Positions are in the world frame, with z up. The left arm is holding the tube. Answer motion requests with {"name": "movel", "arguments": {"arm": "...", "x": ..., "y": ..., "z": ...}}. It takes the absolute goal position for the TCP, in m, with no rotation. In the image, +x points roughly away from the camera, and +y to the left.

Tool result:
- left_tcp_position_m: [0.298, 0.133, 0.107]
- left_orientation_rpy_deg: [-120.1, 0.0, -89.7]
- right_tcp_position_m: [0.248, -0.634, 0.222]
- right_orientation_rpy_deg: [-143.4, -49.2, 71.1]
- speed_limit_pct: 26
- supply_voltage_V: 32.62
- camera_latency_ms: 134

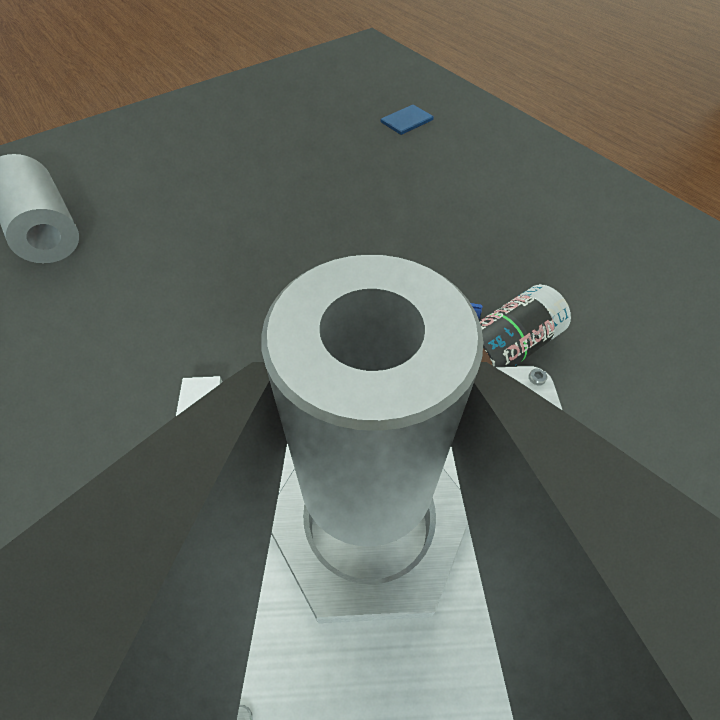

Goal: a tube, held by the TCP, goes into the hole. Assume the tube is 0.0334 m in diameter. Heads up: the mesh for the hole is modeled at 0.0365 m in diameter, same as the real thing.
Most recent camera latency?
134 ms
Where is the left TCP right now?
[0.298, 0.133, 0.107]
